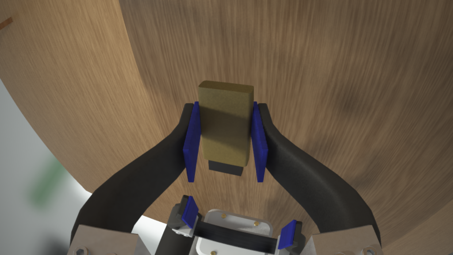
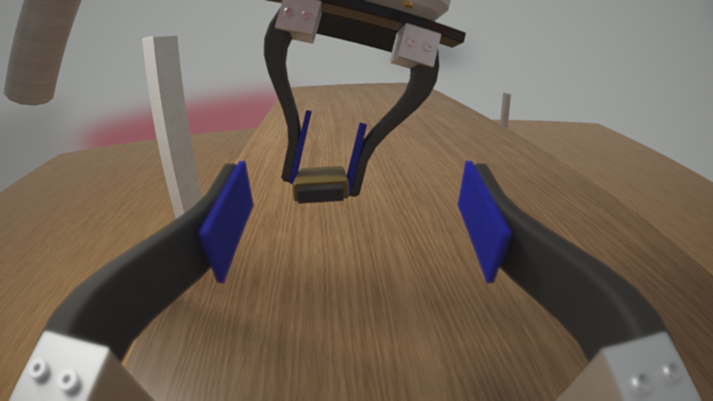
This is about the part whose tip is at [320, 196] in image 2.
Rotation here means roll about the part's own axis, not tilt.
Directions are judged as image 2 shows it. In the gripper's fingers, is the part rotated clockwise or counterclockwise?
counterclockwise
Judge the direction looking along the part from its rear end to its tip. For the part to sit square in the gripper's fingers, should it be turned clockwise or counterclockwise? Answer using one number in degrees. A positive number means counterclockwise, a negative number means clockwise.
+16
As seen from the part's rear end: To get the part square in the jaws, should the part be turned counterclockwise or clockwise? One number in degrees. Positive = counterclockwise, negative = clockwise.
+16
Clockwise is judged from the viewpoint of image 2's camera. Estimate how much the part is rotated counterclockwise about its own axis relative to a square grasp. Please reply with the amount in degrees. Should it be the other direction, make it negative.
+16
